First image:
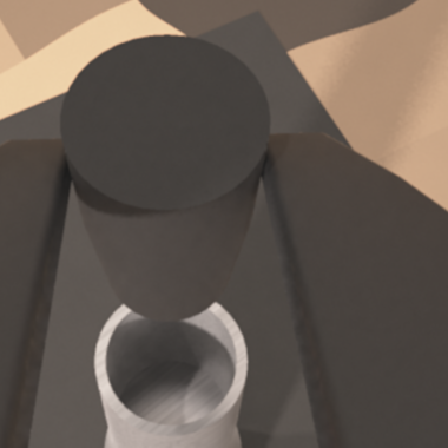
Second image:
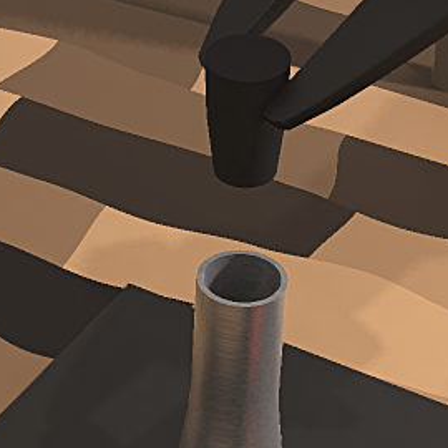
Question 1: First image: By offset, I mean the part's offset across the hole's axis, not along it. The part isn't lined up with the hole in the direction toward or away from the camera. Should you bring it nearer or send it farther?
Nearer

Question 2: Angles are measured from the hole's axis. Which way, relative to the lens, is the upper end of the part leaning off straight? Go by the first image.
Away from the lens

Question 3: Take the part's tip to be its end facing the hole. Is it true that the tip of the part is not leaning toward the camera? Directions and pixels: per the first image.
No
